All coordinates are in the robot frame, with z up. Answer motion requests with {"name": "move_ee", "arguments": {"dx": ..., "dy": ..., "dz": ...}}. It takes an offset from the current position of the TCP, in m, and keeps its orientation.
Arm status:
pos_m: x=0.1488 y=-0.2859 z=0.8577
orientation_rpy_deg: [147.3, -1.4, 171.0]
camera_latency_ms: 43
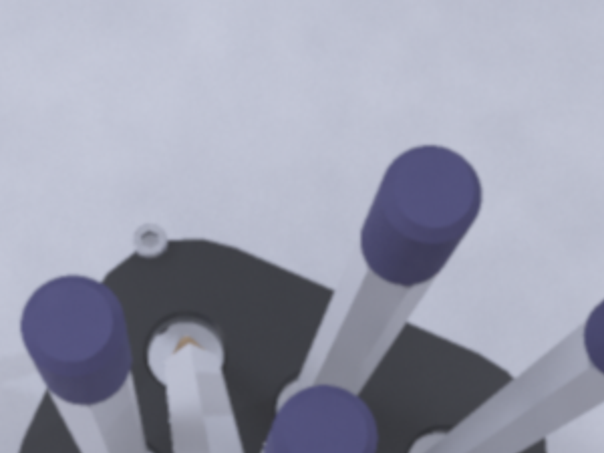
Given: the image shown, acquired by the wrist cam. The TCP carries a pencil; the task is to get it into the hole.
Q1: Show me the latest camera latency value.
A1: 43 ms

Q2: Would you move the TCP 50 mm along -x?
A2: {"name": "move_ee", "arguments": {"dx": -0.0500, "dy": 0.0000, "dz": 0.0000}}
